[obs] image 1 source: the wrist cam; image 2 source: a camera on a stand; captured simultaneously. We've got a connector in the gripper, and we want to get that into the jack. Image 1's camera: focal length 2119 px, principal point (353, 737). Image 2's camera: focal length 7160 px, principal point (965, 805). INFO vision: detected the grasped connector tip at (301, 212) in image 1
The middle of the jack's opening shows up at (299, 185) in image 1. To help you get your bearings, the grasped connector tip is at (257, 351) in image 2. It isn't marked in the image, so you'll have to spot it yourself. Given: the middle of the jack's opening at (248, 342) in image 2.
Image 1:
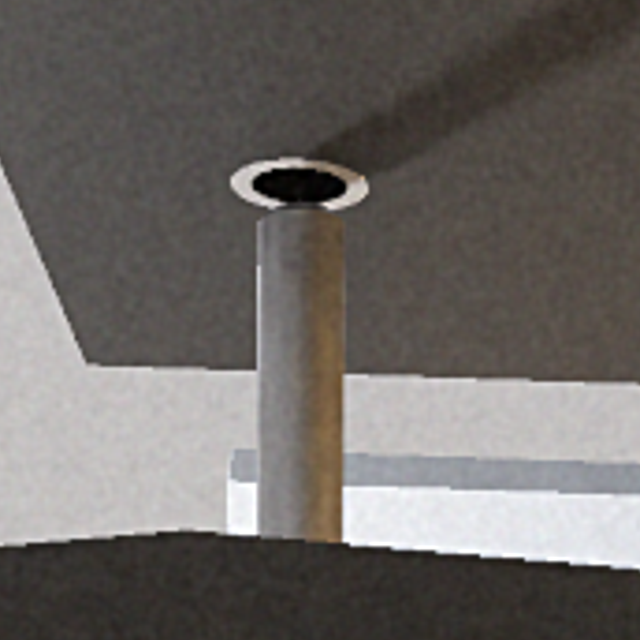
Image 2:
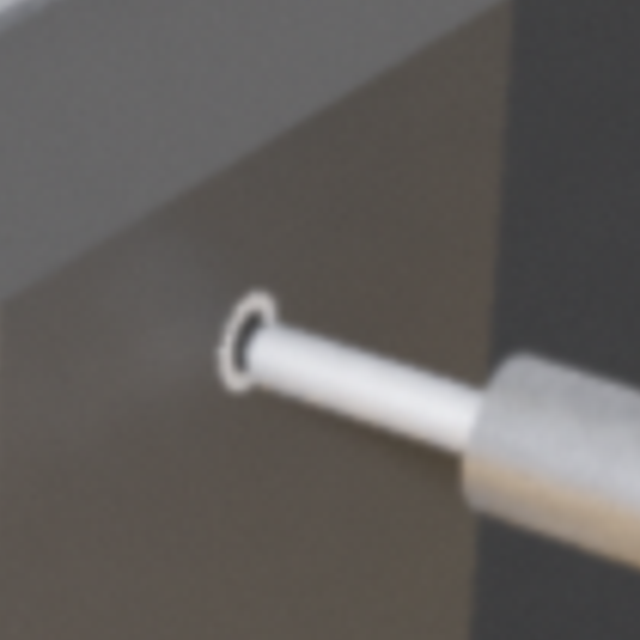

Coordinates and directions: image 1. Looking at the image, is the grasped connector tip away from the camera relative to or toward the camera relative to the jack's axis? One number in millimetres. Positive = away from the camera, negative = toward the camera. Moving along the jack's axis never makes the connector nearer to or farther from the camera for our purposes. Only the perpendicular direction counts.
0.6
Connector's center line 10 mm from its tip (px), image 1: (300, 423)
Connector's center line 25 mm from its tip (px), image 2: (600, 465)
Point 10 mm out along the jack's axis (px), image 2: (383, 382)
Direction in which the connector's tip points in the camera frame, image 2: [-0.89, -0.31, 0.32]
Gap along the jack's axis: 1.1 mm
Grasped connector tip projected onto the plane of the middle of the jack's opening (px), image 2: (243, 346)
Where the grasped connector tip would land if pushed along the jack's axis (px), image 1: (301, 190)
